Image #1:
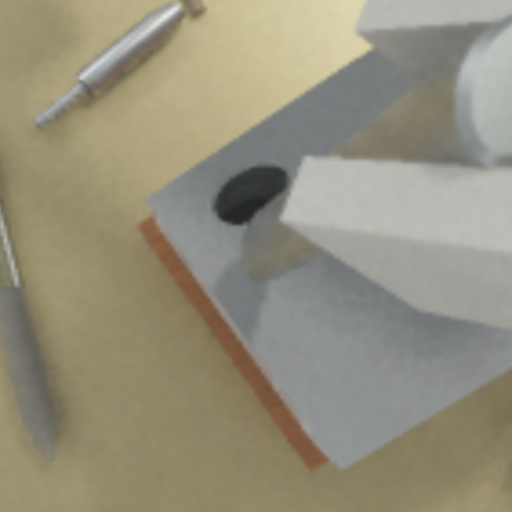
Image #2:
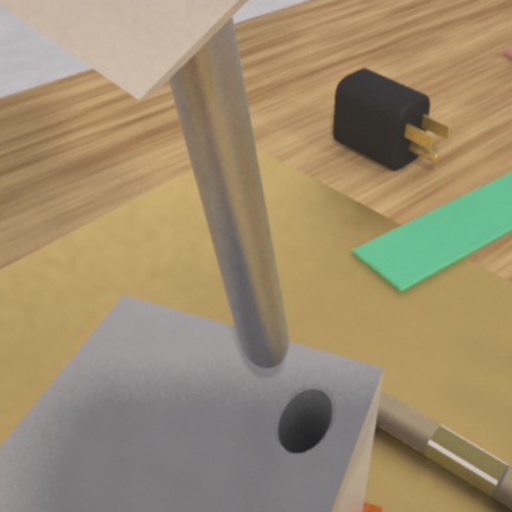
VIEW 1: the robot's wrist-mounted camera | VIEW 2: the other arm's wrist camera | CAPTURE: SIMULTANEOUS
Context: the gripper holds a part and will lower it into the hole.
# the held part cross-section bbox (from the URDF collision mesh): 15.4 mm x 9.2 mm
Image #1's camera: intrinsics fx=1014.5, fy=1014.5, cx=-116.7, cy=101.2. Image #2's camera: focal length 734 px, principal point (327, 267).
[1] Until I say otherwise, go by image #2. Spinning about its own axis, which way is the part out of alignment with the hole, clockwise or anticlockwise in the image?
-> It's out anticlockwise.

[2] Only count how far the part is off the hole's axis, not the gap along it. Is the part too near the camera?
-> No

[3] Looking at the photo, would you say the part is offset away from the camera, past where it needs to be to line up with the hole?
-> Yes

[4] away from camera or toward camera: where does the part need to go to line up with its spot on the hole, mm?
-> toward camera, 7.6 mm

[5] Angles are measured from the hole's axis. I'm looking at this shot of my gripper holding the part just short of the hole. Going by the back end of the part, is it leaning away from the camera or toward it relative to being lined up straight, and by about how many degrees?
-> Toward the camera, 8°

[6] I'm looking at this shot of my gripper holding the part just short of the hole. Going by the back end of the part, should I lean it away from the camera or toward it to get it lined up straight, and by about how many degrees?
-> Away from the camera, 8°

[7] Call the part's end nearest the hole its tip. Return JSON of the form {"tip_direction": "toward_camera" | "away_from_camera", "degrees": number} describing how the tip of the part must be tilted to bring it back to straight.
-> {"tip_direction": "toward_camera", "degrees": 8}

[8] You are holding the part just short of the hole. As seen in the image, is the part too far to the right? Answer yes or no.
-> No

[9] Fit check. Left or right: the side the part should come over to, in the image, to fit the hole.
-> Right

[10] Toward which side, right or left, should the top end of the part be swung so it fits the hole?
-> right
